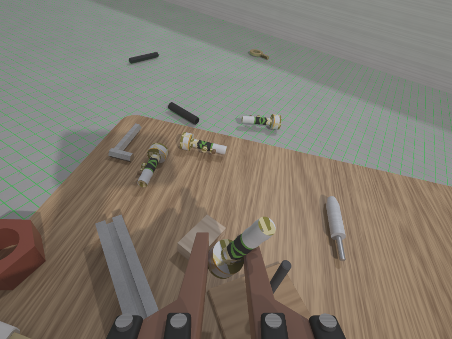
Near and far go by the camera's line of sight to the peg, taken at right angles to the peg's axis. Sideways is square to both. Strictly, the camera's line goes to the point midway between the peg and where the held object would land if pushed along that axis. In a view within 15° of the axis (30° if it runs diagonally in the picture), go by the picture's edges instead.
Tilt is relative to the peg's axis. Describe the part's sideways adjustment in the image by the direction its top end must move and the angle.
Left, 18°
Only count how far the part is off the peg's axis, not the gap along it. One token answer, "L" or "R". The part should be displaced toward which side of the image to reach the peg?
R
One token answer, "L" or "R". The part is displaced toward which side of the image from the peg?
L
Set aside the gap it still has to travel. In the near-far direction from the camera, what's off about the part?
It's too near the camera.
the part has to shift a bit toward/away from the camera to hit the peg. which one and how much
away, 16.7 mm
